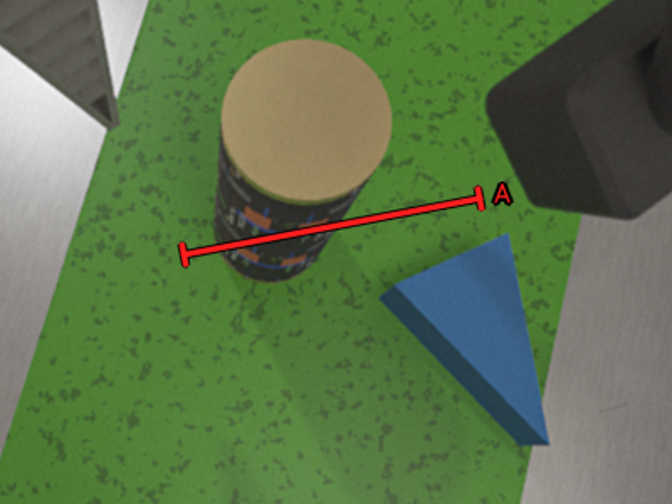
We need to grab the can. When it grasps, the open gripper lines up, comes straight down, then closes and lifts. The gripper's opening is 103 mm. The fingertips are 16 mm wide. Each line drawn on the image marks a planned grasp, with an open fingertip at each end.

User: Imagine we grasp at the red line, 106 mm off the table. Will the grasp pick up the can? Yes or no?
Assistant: No
